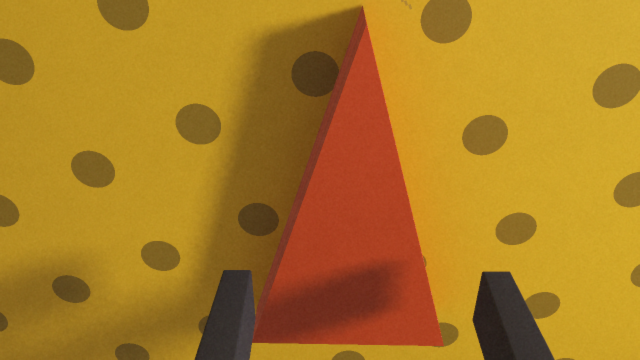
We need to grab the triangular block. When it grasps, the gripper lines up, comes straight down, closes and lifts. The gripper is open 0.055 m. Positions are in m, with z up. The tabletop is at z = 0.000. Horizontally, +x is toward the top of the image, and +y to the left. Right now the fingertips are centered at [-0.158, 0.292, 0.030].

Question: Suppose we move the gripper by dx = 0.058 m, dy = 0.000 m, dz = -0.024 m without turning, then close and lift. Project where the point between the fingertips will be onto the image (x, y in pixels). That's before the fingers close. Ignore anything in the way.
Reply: [370, 35]

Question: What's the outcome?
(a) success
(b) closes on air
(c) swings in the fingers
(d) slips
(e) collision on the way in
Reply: a
